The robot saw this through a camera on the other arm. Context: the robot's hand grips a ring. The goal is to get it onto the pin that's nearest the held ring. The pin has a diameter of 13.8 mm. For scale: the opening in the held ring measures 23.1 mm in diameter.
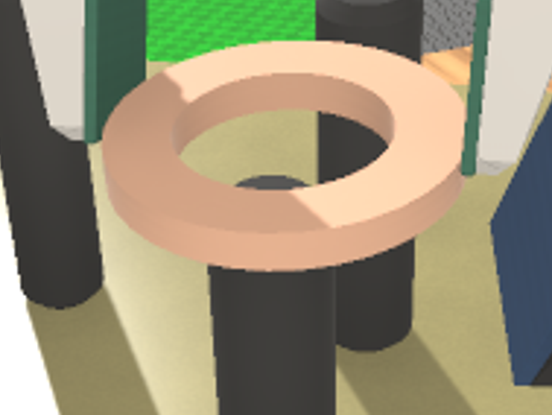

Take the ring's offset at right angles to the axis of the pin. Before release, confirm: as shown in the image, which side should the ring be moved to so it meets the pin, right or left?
Left
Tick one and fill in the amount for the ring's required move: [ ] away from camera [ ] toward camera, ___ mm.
Toward camera, 4 mm
